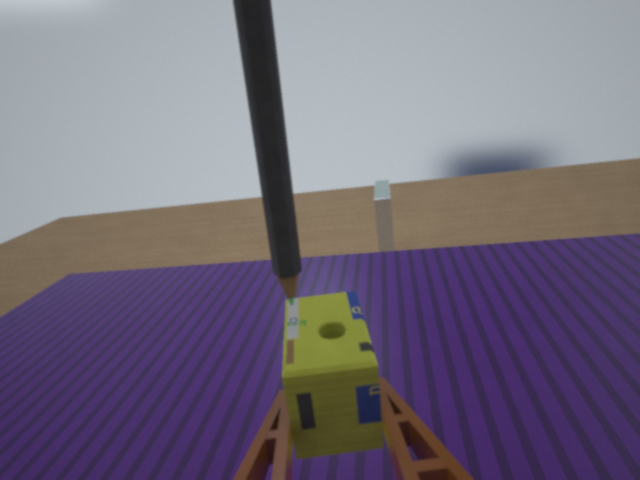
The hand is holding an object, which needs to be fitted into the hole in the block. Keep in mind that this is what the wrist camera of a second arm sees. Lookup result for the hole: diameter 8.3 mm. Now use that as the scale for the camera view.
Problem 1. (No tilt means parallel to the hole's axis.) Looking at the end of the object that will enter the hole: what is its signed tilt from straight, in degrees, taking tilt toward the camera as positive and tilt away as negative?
-2°
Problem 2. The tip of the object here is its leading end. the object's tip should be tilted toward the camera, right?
yes
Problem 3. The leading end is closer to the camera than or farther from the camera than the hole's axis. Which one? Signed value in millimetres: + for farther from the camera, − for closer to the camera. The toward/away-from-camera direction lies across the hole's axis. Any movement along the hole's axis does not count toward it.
-1.9
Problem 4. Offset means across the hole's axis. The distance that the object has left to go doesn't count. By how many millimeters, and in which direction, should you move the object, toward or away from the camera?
1.9 mm away from the camera
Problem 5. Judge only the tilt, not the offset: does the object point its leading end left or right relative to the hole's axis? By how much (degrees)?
left, 1 degree
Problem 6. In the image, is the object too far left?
Yes
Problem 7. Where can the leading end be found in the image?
(292, 304)
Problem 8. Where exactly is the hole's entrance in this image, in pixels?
(332, 330)
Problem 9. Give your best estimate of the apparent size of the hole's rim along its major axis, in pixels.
28 px
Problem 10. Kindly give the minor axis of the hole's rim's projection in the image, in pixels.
16 px
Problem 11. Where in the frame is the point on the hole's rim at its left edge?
(318, 332)
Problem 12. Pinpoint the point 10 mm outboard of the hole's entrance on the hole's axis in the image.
(328, 300)
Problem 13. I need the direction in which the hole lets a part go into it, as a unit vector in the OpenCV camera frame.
[0.11, 0.93, 0.36]
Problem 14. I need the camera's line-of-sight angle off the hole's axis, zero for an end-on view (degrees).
56 degrees
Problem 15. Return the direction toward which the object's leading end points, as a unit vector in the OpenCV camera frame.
[0.08, 0.92, 0.39]
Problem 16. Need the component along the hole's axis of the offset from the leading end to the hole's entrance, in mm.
11.4 mm
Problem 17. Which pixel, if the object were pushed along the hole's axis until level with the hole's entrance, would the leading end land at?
(297, 338)
